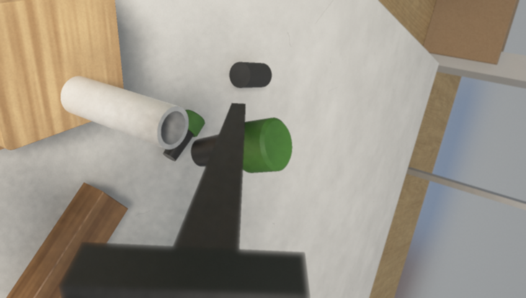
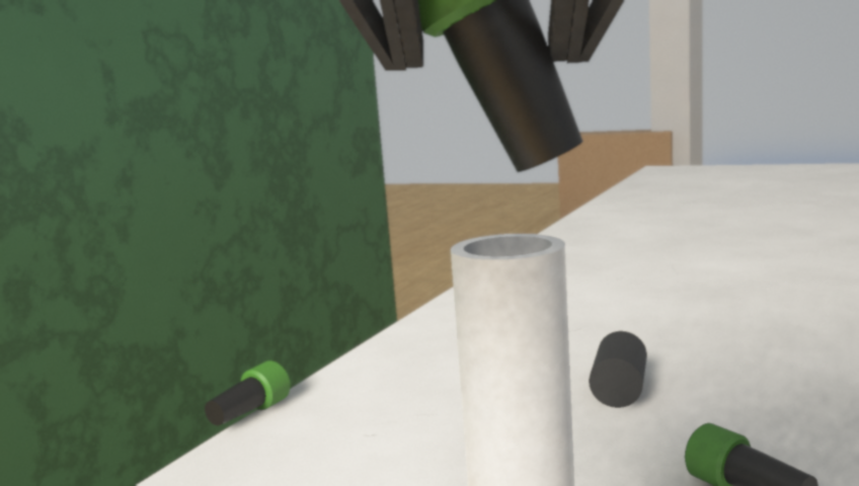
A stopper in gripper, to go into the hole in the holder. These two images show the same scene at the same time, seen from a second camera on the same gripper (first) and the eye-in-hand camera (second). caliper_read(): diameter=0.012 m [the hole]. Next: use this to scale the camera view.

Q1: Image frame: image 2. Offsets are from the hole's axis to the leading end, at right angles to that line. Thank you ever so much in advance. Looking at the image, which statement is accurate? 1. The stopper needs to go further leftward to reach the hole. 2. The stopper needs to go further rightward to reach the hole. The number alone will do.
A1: 1

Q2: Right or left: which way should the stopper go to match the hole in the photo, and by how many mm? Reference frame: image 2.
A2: Left, 6.2 mm

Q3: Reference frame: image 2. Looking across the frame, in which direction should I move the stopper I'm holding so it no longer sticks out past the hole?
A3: To the left.

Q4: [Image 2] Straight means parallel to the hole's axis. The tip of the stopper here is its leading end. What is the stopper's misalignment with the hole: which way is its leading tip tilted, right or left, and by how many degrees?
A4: Right, 22 degrees

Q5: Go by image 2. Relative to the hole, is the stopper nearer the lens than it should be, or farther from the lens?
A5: Farther

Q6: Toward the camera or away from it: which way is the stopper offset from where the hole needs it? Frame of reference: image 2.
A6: Away
